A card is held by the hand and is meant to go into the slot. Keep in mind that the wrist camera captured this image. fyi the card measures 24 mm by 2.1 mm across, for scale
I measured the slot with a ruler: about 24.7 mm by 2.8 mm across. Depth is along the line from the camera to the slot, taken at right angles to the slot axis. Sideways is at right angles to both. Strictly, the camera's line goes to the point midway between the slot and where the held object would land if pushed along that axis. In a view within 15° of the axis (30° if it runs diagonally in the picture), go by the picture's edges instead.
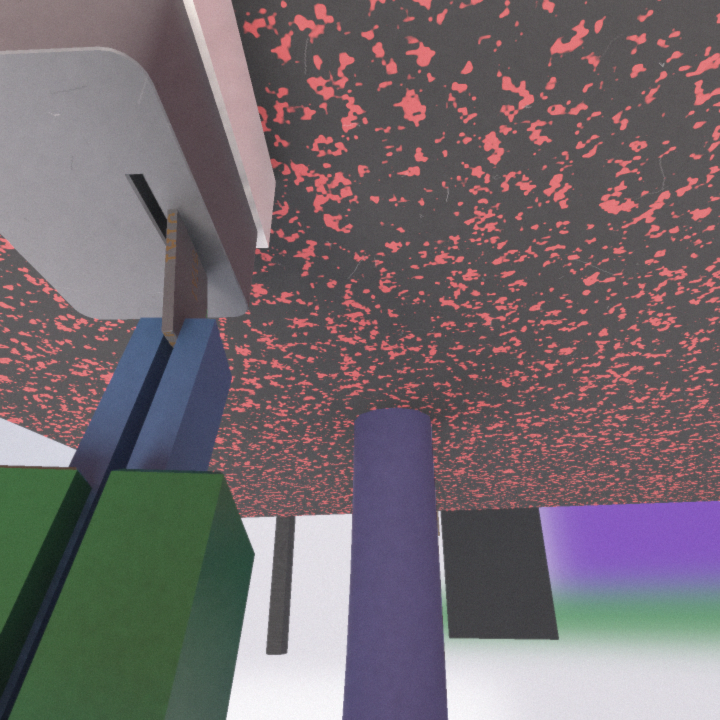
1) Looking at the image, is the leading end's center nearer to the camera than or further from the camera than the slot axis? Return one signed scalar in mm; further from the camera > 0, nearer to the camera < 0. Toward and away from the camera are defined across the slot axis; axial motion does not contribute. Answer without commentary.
5.5

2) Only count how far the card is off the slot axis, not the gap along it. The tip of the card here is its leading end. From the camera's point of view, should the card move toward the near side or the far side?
Toward the near side.

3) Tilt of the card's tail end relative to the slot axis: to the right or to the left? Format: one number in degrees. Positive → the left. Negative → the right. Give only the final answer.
-7

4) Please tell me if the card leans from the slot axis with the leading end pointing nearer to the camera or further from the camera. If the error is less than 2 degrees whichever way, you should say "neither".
Further

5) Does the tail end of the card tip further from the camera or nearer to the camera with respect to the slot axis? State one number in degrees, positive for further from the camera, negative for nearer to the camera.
-5
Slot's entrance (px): (159, 219)
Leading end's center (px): (189, 245)
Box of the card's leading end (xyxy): [167, 207, 207, 277]
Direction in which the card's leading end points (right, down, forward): [-0.14, -0.88, 0.46]
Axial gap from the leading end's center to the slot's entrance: 0.5 mm
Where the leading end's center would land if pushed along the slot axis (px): (189, 244)
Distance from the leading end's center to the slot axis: 9.3 mm
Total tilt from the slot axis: 8 degrees
